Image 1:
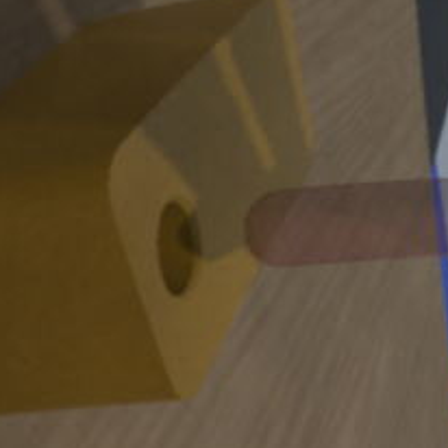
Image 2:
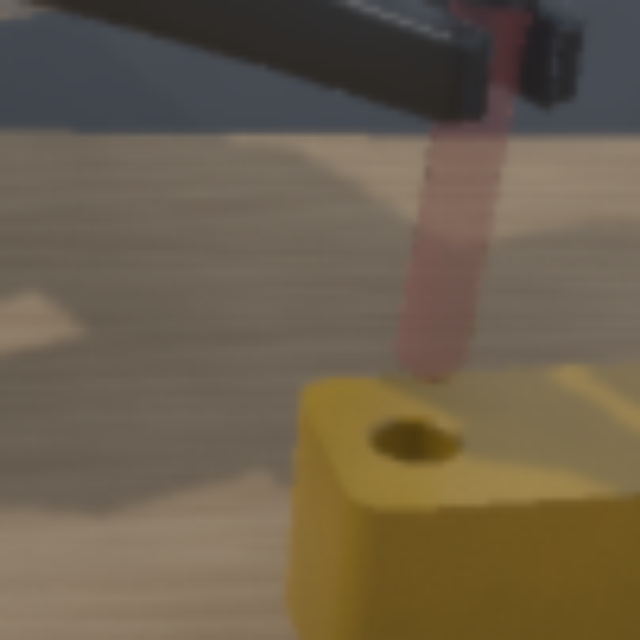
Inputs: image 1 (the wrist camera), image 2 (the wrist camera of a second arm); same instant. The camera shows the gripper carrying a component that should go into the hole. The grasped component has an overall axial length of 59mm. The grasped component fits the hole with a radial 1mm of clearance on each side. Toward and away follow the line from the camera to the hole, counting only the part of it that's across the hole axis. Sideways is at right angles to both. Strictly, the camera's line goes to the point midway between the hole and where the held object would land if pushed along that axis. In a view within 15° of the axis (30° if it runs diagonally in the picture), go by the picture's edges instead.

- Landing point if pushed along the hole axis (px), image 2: (421, 435)
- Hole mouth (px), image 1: (180, 248)
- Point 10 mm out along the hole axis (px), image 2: (423, 361)

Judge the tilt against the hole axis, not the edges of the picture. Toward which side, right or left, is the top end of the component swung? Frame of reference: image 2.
right

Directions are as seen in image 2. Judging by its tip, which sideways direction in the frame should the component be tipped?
Right
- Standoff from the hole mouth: 0.0075 m
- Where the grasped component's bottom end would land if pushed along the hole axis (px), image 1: (181, 238)
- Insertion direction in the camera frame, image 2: [-0.05, 0.88, 0.47]
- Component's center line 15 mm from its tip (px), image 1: (387, 220)
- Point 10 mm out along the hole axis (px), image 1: (267, 239)
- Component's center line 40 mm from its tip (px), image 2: (485, 44)
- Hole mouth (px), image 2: (415, 439)

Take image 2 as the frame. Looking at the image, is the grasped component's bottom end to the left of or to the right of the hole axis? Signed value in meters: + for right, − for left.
0.0006
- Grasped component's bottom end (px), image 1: (246, 231)

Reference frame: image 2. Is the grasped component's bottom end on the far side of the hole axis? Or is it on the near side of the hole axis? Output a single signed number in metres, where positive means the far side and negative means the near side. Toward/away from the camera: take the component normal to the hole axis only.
0.0009

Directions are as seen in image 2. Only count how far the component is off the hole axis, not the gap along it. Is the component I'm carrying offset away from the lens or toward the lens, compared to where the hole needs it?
It's offset away from the lens.

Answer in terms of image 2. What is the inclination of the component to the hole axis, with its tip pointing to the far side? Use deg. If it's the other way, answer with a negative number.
1
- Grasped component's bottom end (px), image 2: (427, 378)
